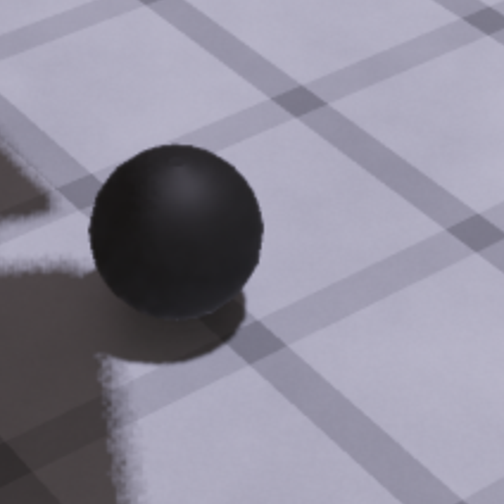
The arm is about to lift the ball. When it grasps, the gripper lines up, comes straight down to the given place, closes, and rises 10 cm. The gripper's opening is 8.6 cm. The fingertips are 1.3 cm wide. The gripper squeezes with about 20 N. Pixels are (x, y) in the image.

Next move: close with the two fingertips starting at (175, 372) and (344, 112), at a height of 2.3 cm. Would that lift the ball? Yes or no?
No
